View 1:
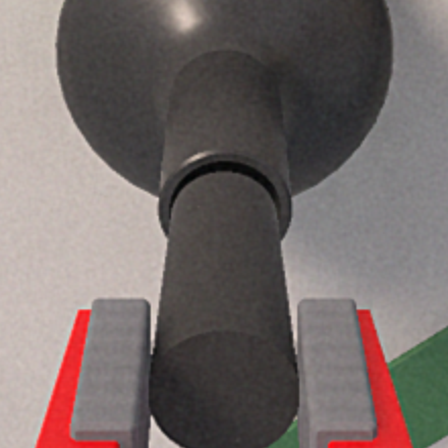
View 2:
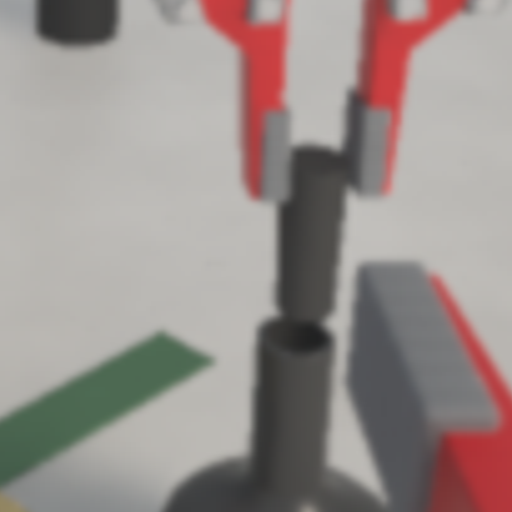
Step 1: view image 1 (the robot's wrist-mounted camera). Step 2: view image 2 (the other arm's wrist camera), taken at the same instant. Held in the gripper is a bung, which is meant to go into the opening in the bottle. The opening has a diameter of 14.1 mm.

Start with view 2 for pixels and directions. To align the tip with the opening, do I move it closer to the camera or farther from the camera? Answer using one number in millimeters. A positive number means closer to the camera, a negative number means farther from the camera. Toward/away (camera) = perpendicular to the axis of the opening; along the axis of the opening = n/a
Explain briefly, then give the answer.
View 2: tip at x=304, y=305, opening at x=296, y=334
View 1: tip at x=223, y=219, opening at x=225, y=211
Let g be the gap along the axis, d the offset away from view 2's camera, and s the offset to the right in view 2
s ≈ 1.3 mm
In view 2 it looks 6.0 mm out along the axis: 0.85 g + 0.53 d = 6.0
In view 1 it looks 0.9 mm out along the axis: 0.48 g + 0.84 d - 0.27 s = 0.9
Solving: g = 9.5 mm, d = -4.0 mm
Answer: -4.0

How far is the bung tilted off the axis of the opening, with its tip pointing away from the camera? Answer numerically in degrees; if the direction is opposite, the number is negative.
0

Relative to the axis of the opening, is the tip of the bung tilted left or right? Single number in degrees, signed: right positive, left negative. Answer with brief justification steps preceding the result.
Tip at x=304, y=305
30 mm back along its center line: x=313, y=174
If it were straight, that would be at x=313, y=174
The difference has a component of 0.0 px right
At about 5.13 px/mm, that's 0.0 / 5.13 = 0.0 mm
Its back end leans asin(0.0 / 30) = 0° that way
Answer: 0
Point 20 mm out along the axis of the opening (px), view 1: x=225, y=298
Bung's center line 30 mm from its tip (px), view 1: x=223, y=373
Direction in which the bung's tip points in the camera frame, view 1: [0.00, -0.35, 0.94]
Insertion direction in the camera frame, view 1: [0.00, -0.35, 0.94]
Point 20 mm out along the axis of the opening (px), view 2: x=301, y=250
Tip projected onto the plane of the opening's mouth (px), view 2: x=302, y=345
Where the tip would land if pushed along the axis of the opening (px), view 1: x=223, y=182

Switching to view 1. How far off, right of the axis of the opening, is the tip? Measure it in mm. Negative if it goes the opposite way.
-0.1

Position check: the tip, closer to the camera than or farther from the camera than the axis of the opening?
Closer

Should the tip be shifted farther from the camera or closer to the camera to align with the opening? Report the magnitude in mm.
Farther, 4.0 mm
